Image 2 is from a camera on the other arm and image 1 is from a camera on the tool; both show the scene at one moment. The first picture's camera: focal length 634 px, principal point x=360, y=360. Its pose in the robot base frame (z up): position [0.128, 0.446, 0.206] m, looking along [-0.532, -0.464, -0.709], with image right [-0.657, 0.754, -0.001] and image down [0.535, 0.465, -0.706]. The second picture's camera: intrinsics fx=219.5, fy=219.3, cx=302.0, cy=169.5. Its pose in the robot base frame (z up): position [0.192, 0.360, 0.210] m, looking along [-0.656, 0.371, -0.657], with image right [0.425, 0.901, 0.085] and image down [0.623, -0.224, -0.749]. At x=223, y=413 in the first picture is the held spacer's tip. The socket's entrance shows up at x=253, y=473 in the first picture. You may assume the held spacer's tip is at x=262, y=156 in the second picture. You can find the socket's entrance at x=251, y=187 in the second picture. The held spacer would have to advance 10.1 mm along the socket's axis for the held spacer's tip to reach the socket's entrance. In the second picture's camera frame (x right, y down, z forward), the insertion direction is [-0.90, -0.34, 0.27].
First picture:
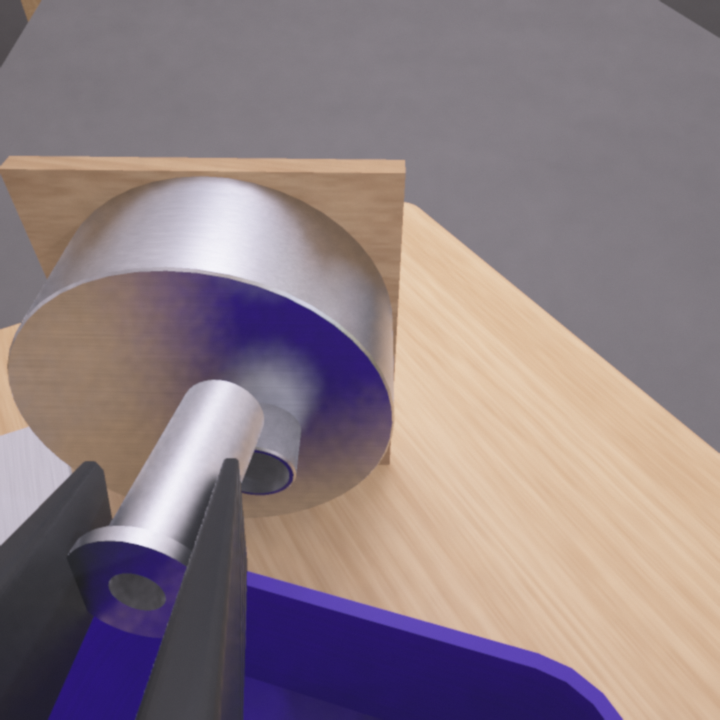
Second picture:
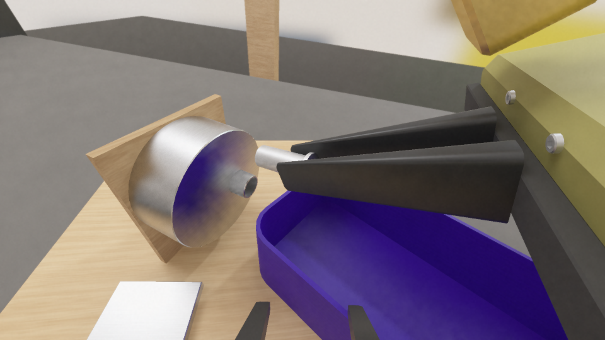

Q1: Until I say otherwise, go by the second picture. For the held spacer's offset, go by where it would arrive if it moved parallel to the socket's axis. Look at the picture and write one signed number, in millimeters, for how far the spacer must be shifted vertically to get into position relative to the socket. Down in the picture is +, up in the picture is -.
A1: +21 mm
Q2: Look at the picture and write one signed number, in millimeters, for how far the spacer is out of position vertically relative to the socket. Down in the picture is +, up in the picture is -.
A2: -21 mm
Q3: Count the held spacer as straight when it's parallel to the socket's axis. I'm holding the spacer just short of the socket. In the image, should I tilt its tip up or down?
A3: Up
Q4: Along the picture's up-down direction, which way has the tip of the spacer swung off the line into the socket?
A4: Downward
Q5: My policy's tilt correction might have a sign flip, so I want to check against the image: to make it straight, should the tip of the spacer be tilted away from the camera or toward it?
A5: The tip should be tilted toward the camera.
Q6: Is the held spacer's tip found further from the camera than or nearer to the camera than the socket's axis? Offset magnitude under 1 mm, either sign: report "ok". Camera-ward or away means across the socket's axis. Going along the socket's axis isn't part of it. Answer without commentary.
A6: nearer
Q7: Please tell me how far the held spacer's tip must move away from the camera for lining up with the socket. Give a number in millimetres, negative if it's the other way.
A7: +23
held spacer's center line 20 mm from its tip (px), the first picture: x=176, y=510
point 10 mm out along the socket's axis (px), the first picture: x=246, y=517
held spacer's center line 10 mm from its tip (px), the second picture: x=276, y=160
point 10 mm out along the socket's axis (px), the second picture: x=263, y=192
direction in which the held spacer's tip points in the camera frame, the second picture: [-0.85, -0.24, 0.46]
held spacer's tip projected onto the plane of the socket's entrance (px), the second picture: x=247, y=150
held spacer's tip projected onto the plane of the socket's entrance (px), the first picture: x=234, y=367
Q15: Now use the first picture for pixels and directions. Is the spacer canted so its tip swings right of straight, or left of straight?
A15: Right
